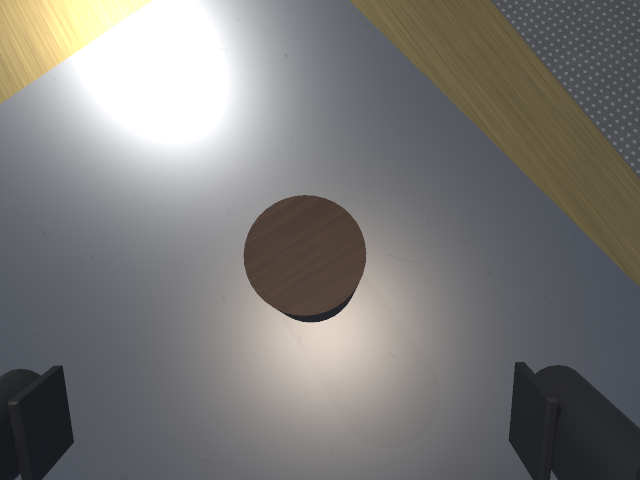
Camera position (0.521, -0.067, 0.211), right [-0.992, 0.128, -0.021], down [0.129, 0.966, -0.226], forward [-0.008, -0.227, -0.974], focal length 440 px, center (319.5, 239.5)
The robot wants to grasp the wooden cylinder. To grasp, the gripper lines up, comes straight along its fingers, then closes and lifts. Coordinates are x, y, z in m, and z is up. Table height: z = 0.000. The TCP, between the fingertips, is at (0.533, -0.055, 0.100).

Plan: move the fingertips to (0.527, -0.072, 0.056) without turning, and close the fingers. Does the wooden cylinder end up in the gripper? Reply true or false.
false
